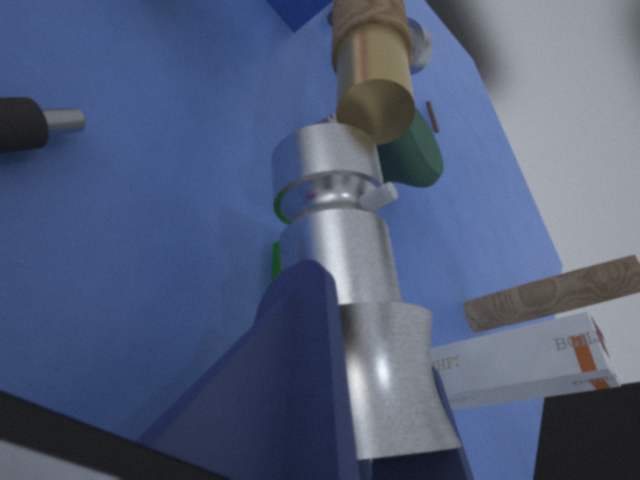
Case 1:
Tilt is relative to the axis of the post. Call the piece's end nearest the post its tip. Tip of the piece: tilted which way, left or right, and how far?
7° to the left
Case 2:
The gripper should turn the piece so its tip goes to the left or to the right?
So the tip goes to the right.
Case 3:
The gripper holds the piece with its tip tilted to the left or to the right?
The tip is tilted to the left.
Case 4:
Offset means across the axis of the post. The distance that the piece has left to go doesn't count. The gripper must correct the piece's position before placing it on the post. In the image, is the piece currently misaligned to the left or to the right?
To the left
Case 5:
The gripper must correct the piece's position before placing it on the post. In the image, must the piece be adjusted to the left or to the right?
To the right
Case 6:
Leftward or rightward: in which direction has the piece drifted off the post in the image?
Leftward
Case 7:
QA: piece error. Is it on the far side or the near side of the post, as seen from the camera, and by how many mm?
Far side, 11 mm
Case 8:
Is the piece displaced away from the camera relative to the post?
Yes
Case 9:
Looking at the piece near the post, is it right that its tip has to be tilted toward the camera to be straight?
No
